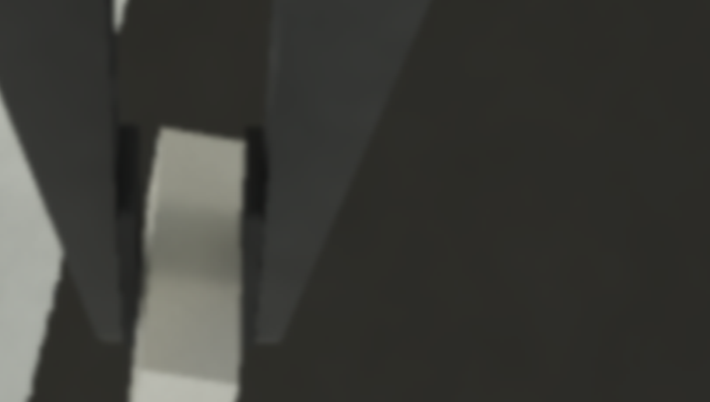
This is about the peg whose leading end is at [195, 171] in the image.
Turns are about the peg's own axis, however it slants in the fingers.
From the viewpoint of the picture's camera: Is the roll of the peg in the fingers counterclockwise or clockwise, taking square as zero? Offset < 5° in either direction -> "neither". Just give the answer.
Clockwise

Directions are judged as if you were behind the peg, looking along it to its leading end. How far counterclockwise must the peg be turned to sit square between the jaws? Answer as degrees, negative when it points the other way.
+9
